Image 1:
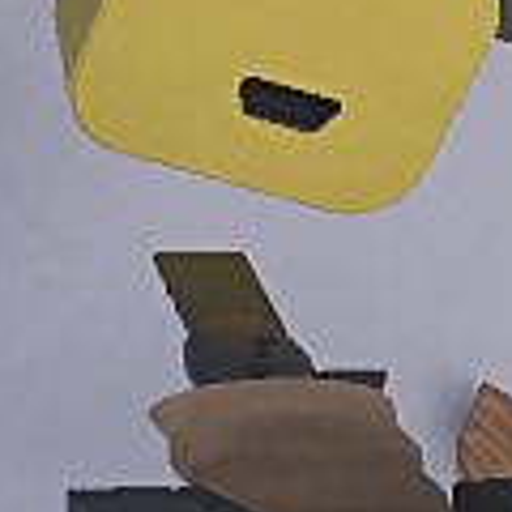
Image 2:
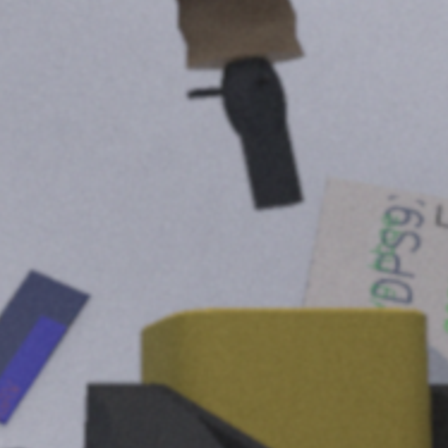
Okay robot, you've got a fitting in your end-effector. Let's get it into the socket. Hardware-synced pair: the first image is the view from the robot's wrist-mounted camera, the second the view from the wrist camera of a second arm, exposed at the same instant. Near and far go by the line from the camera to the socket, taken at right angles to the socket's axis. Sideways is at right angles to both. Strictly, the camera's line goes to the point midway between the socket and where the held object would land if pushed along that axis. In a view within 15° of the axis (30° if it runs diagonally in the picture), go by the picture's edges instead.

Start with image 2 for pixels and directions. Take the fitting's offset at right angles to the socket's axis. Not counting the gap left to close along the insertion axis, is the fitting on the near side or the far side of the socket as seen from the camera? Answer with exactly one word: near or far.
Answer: far
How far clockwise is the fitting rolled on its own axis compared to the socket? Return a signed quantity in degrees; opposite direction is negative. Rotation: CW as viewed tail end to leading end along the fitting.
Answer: -13.6
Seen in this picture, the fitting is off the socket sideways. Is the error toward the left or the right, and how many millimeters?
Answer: Toward the right, 3 mm
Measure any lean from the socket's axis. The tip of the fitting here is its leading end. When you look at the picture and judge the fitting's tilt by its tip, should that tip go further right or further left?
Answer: The tip should go further left.
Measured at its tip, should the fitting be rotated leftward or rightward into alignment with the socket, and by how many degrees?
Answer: Leftward, 9.7°
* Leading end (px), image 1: x=195, y=263
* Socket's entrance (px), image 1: x=286, y=106
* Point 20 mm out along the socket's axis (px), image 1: x=330, y=231
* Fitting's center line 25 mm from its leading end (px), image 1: x=304, y=474
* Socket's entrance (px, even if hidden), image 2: x=251, y=324
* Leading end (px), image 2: x=276, y=207
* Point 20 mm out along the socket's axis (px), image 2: x=247, y=150
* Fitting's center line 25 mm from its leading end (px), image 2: x=234, y=6
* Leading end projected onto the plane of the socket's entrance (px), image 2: x=279, y=332
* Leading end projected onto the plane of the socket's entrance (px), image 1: x=171, y=169
